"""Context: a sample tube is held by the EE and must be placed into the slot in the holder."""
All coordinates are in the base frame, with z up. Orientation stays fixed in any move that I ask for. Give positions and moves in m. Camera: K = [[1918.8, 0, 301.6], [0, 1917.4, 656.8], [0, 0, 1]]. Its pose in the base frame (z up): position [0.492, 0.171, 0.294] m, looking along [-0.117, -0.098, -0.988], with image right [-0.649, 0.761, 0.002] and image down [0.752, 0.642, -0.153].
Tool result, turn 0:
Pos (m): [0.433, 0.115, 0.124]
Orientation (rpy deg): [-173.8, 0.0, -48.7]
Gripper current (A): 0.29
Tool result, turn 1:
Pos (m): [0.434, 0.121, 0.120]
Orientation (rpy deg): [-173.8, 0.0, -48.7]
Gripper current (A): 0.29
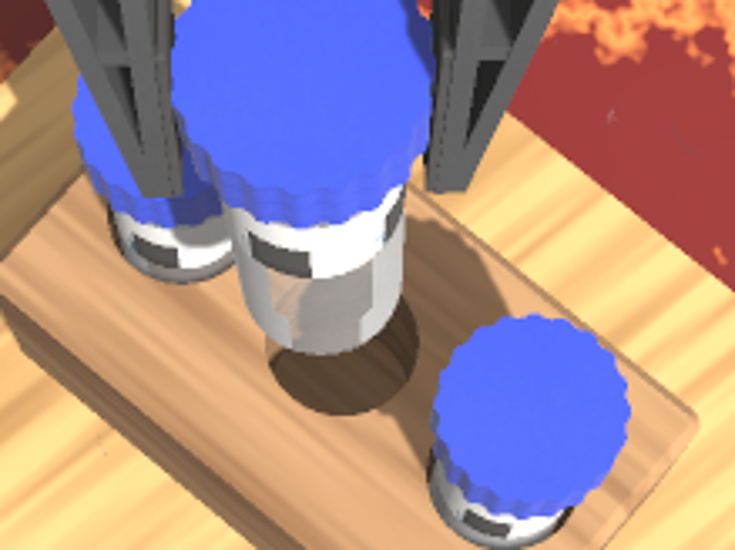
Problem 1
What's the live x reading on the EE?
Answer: 0.434
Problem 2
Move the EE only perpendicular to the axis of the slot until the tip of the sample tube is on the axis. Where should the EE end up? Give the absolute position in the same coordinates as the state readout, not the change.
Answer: [0.428, 0.120, 0.120]
